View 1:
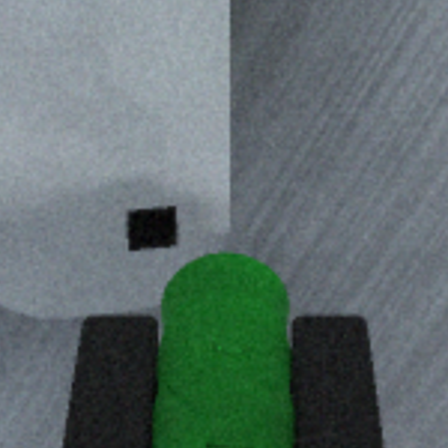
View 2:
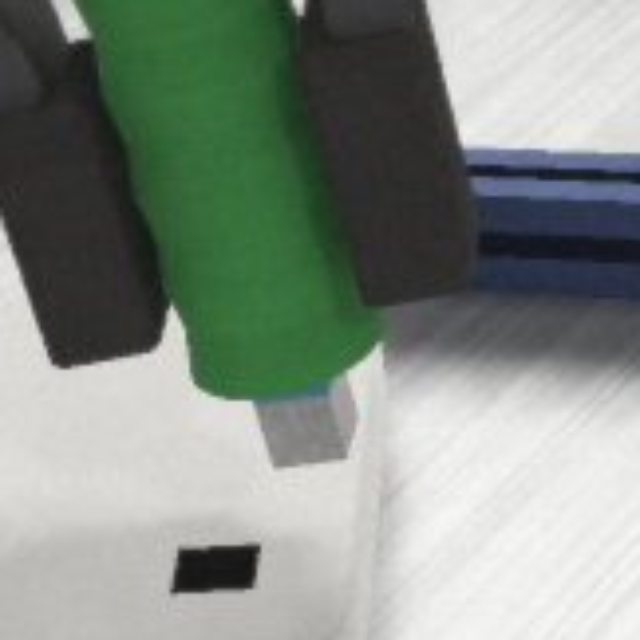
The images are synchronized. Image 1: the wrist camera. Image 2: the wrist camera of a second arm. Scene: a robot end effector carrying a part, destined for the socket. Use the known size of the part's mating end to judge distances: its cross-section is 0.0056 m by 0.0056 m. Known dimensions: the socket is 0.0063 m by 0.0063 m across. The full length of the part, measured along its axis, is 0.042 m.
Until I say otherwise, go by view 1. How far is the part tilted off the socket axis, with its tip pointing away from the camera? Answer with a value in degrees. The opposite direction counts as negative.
1

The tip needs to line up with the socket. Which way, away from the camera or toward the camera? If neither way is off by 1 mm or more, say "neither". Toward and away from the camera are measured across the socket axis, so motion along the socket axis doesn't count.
away

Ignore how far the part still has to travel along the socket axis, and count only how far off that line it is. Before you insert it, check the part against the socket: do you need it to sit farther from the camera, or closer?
Farther

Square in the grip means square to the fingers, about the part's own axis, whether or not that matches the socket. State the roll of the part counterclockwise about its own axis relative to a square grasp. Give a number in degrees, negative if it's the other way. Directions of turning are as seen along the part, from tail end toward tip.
-6

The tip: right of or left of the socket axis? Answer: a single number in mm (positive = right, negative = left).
9

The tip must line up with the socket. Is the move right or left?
left

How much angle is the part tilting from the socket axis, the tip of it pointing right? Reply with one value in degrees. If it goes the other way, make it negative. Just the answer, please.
8

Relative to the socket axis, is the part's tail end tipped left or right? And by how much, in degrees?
left, 8 deg
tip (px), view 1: x=225, y=252
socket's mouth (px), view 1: x=152, y=228
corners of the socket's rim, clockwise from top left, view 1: x=126, y=210, x=176, y=205, x=177, y=246, x=128, y=251
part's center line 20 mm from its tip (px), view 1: x=223, y=397
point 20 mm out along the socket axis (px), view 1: x=163, y=360
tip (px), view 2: x=317, y=445
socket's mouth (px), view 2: x=215, y=568
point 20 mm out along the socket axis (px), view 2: x=178, y=332
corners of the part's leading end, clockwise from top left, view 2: x=287, y=430, x=360, y=420, x=348, y=460, x=273, y=470
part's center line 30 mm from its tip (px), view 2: x=207, y=73
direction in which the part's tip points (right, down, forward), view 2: [0.24, 0.83, 0.51]
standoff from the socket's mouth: 8 mm
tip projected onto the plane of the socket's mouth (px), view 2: x=329, y=540
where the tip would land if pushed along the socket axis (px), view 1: x=217, y=203
